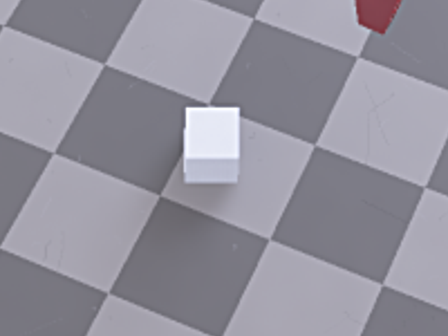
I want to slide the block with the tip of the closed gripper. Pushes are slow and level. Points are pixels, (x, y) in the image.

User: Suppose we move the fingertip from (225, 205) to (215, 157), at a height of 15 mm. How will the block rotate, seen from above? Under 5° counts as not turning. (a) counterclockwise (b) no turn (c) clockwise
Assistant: b
